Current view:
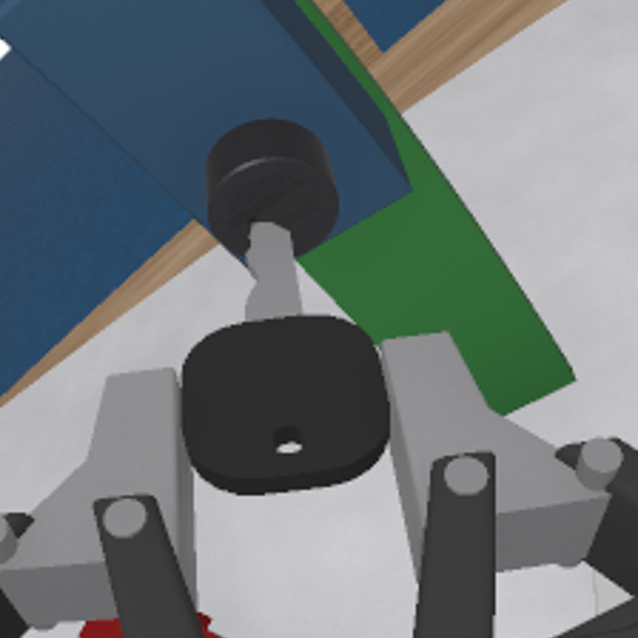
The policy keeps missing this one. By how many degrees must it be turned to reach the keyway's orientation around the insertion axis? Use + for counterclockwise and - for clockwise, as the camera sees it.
30°
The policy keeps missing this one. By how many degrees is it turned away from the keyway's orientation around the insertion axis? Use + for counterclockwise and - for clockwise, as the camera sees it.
-30°
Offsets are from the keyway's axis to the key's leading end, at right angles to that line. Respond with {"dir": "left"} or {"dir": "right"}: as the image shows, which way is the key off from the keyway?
{"dir": "left"}
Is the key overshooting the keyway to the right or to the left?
left
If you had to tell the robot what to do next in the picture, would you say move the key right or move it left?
I'd say move it right.
